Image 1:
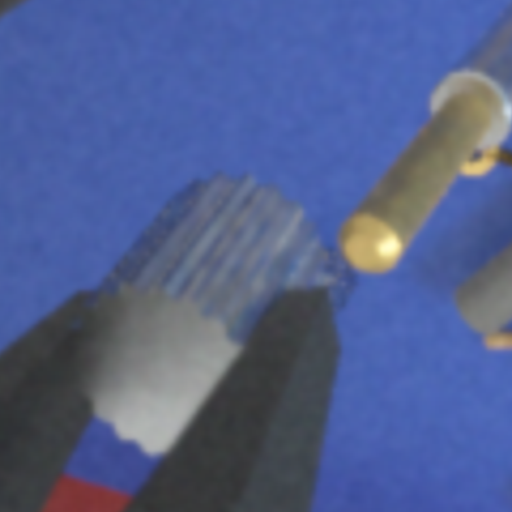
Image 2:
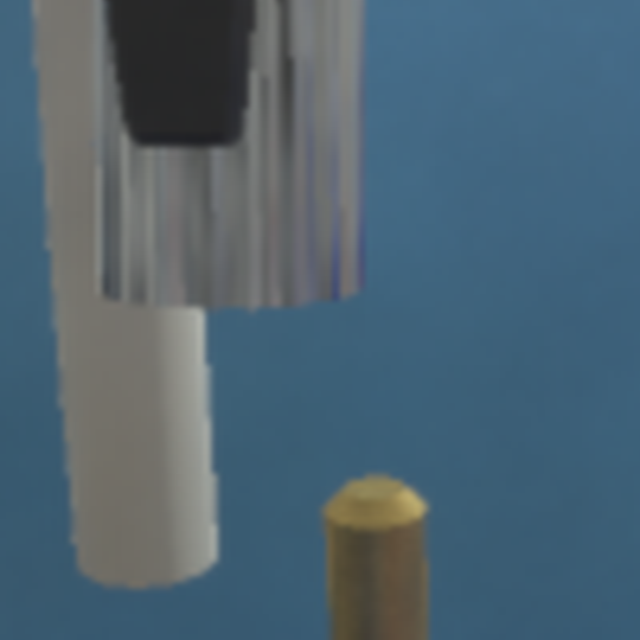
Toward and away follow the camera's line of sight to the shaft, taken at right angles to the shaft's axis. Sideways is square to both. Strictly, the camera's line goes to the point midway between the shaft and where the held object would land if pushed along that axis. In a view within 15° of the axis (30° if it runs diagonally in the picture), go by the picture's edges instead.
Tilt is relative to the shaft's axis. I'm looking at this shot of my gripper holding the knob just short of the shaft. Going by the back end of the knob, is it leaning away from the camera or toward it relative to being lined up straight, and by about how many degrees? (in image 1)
Toward the camera, 4.7°

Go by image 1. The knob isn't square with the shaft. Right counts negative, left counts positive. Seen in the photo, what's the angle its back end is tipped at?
-4.8°

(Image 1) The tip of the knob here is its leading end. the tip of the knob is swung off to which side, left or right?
left

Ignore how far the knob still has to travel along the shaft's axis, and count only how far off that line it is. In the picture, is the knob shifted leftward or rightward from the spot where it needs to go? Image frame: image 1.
It's shifted leftward.

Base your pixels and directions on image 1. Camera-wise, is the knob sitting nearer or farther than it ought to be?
nearer
